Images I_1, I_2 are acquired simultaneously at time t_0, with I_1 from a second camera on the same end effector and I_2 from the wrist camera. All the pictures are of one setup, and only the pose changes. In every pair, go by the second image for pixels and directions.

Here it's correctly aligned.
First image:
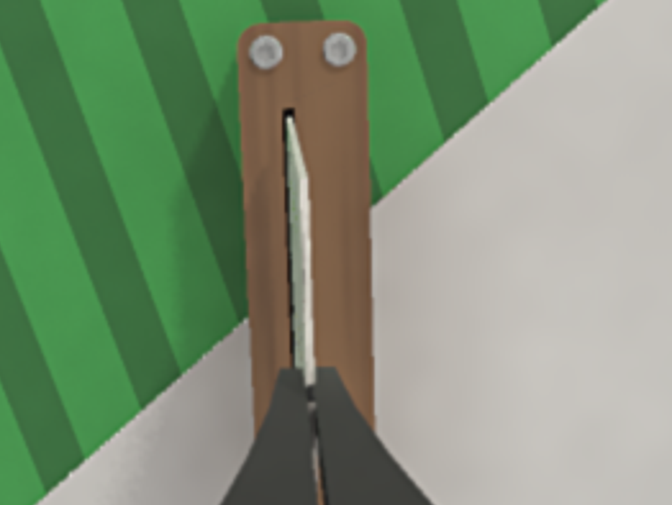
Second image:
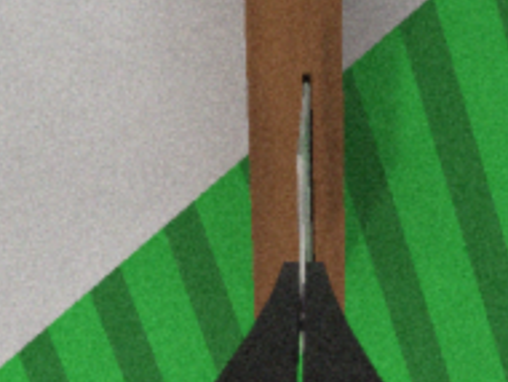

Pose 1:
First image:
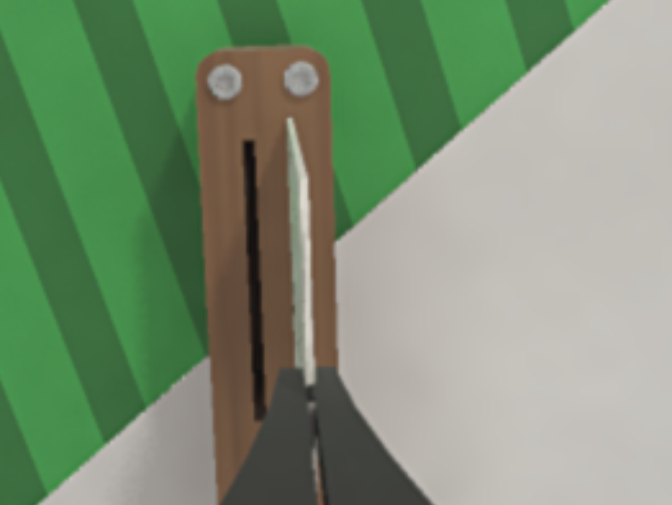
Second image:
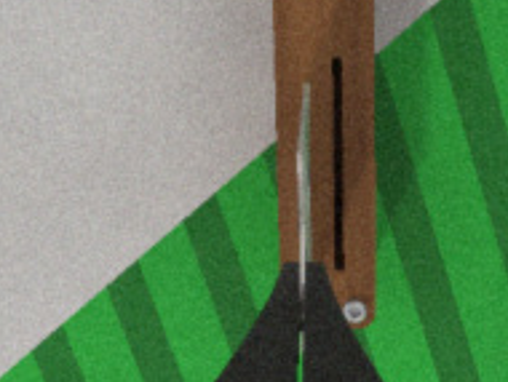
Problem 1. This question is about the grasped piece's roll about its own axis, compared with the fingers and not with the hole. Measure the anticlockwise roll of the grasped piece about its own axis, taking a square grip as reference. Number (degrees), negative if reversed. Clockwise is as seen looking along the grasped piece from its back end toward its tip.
0

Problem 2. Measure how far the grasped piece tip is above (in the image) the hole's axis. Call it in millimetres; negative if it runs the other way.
-5

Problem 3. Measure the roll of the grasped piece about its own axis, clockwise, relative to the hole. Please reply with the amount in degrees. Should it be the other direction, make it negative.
0

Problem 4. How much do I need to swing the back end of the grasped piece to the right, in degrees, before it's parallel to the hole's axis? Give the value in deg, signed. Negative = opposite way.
0
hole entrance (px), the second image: (338, 166)

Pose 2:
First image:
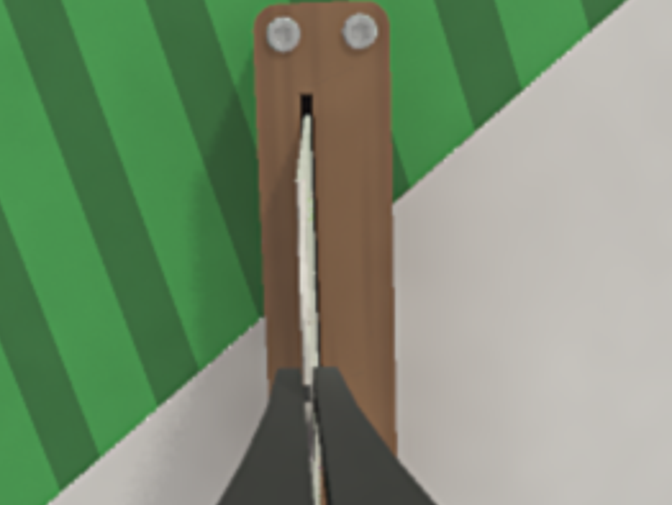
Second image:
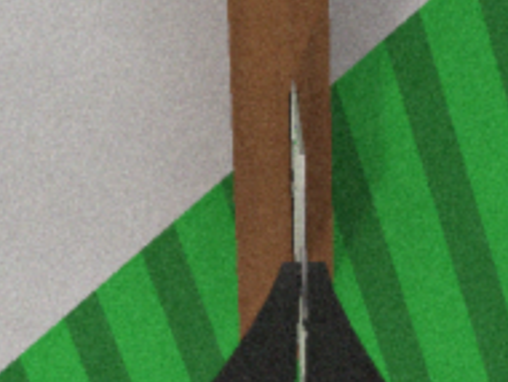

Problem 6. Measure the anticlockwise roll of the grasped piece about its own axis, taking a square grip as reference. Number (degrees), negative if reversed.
0

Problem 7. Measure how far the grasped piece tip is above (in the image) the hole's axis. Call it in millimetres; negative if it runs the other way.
3

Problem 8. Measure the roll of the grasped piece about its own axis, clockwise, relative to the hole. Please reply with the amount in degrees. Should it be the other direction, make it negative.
0

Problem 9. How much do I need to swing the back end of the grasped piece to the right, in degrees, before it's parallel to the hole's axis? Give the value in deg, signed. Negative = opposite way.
0
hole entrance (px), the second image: (295, 199)

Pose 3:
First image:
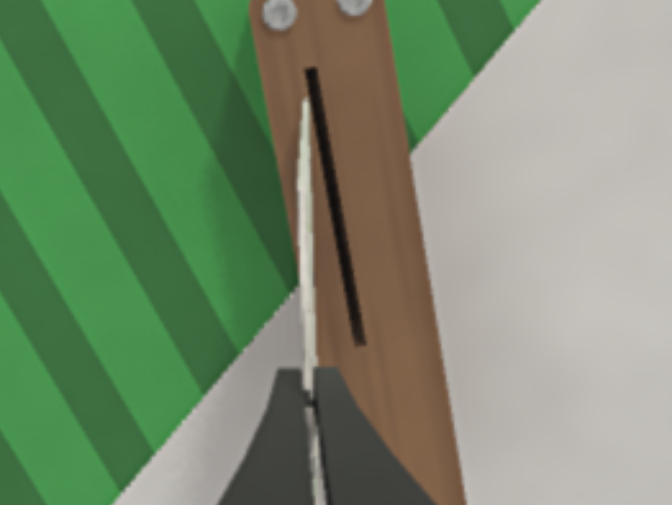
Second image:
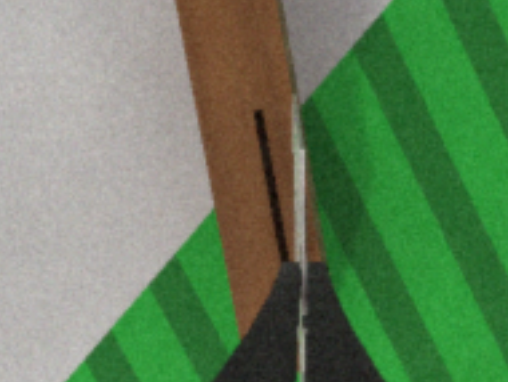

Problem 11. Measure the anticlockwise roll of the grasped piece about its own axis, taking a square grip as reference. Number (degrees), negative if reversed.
0

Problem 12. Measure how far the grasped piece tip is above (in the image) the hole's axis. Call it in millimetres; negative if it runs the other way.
5

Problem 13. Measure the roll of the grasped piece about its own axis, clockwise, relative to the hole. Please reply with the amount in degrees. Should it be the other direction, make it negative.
9

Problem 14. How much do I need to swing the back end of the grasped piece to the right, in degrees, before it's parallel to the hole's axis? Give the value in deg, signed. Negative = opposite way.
-3
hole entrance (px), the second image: (276, 214)

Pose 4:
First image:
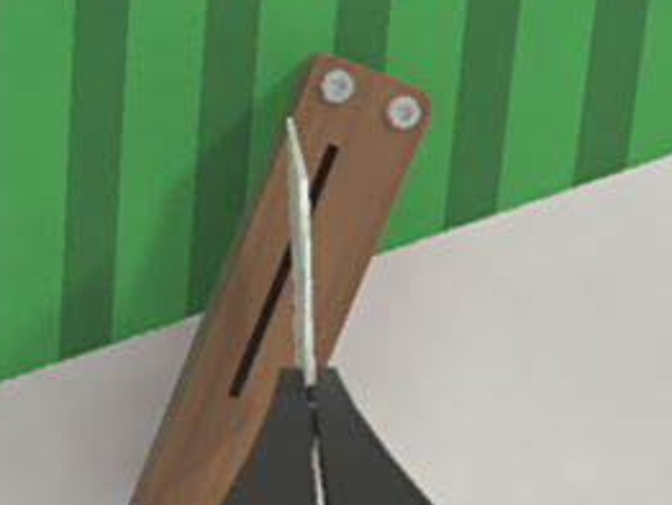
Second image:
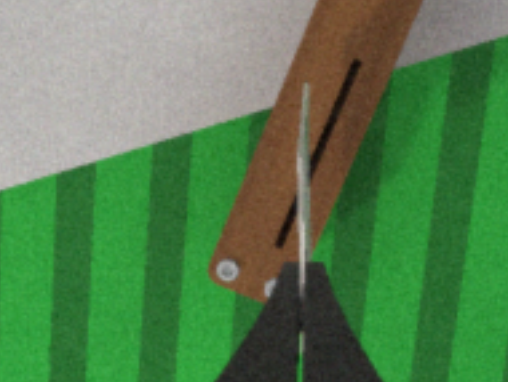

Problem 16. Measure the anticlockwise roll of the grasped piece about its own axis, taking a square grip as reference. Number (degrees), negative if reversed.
0

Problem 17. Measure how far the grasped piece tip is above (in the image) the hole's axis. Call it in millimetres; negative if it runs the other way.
-5

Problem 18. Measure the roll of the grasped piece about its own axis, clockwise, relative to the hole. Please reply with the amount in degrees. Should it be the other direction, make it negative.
-24

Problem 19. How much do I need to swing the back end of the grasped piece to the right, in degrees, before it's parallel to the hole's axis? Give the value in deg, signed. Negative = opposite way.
-2
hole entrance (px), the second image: (316, 156)
